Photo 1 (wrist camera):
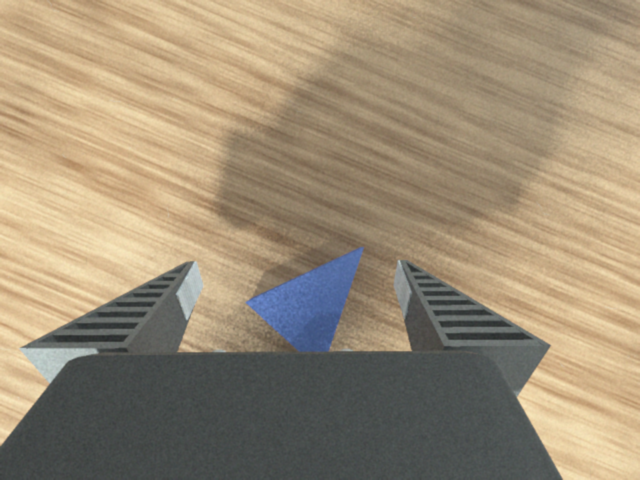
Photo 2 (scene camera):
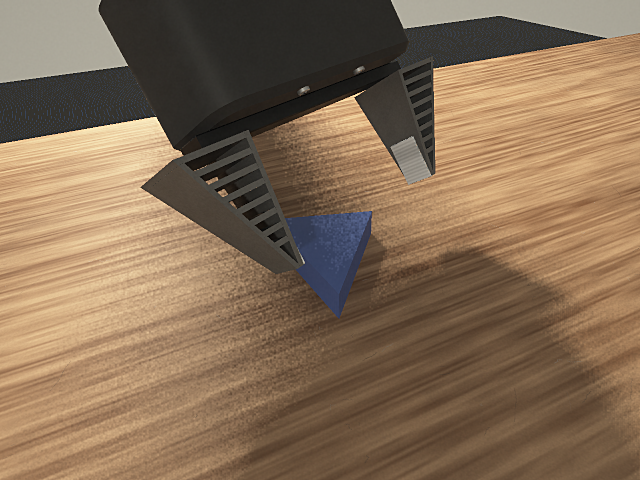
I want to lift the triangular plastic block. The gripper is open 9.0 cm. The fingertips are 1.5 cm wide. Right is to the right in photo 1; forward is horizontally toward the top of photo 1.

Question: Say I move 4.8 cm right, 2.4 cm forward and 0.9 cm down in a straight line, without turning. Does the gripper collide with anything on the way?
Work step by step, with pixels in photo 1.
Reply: Path of the gripper's tip: (297, 273) to (397, 222)
Height above the table: 2.9 cm to 2.0 cm
Nothing is in the way.
Answer: No
